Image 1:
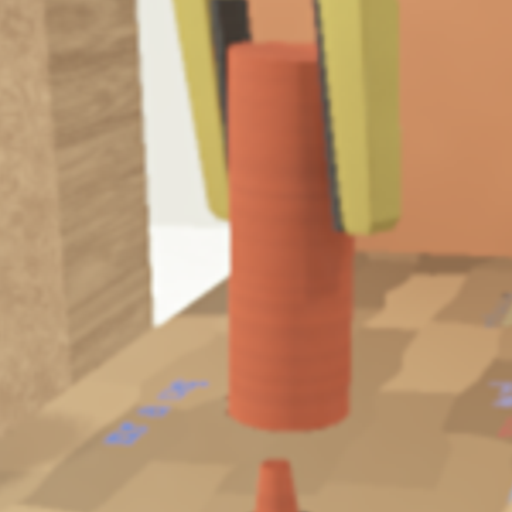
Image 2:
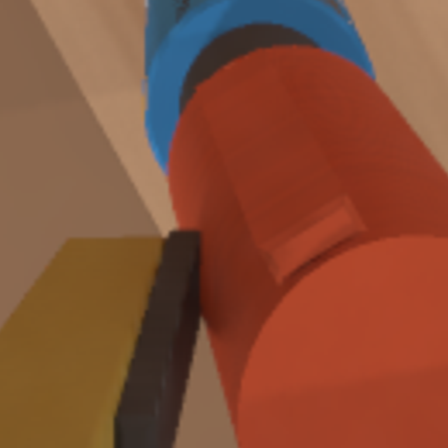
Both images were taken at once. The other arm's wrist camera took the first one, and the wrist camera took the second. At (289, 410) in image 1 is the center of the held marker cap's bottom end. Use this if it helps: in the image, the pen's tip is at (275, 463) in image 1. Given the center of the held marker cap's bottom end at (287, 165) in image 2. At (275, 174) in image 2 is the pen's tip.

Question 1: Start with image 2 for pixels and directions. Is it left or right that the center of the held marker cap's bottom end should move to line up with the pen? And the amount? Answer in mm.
left, 1 mm
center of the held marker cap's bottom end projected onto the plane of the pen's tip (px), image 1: (291, 460)
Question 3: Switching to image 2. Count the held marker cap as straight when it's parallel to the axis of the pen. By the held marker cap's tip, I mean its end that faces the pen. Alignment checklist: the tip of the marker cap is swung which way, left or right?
left
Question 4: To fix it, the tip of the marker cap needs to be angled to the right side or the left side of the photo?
It needs to be angled to the right side.
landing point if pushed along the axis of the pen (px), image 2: (282, 141)
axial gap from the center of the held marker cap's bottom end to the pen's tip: 8 mm
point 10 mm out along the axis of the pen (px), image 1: (273, 402)
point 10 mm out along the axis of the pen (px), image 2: (282, 206)
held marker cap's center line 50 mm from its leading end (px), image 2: (393, 376)
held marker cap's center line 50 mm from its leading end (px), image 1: (293, 88)
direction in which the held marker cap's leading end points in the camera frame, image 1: [-0.06, 0.94, 0.33]
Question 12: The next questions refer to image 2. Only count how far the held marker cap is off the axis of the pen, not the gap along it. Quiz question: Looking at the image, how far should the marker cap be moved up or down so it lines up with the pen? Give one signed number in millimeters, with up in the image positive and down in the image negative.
-3 mm
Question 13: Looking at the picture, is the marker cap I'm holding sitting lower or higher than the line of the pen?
higher
